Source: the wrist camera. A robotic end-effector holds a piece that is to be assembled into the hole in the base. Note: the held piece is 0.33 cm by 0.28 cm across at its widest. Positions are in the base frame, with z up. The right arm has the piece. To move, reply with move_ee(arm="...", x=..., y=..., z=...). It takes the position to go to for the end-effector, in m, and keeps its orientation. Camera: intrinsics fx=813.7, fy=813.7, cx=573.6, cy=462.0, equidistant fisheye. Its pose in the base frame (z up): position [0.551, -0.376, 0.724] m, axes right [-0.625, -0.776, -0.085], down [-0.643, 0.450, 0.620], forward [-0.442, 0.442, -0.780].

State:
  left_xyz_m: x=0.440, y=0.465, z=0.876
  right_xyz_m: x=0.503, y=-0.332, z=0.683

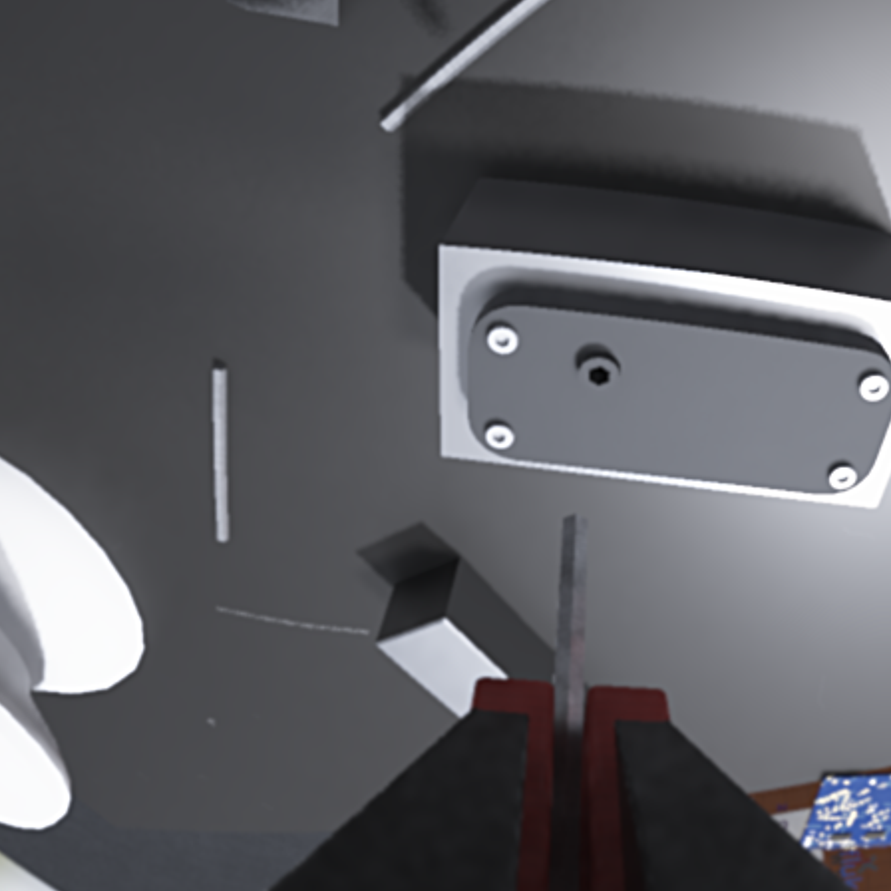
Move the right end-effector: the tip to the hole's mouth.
move_ee(arm="right", x=0.502, y=-0.333, z=0.650)
